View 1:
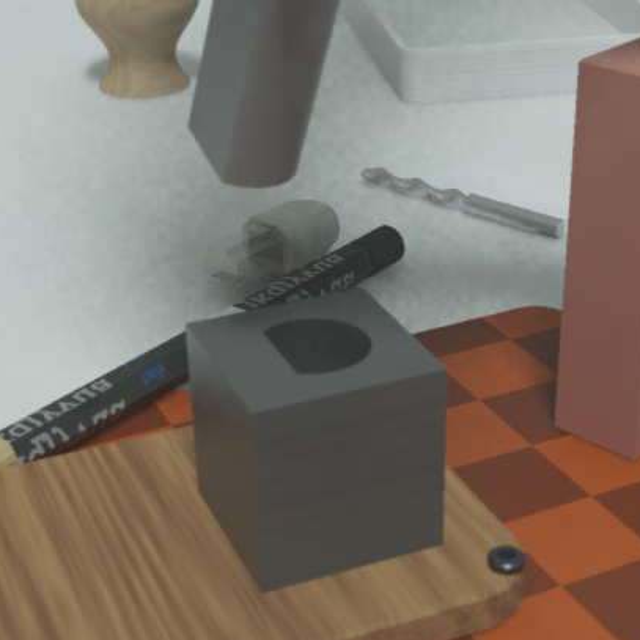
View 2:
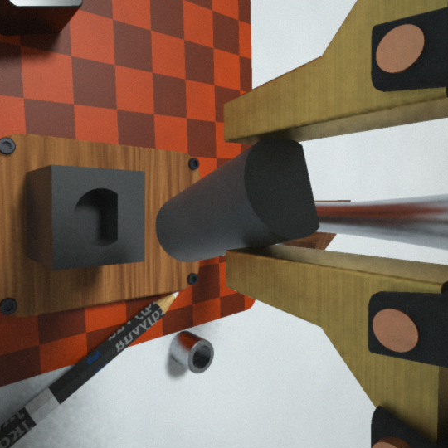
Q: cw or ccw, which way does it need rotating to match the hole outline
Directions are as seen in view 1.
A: cw
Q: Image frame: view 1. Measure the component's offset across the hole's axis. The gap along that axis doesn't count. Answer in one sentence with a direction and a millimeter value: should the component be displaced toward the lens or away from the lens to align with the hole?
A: It should be displaced 1.5 mm away from the lens.
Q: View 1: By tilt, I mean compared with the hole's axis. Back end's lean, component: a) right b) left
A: a
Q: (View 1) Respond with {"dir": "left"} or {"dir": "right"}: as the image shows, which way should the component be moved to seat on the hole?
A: {"dir": "right"}
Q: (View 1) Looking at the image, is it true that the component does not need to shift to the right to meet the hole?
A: No
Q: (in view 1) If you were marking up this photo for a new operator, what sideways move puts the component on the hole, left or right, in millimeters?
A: Right, 10.0 mm
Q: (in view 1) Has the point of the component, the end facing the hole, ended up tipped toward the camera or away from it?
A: Away from it
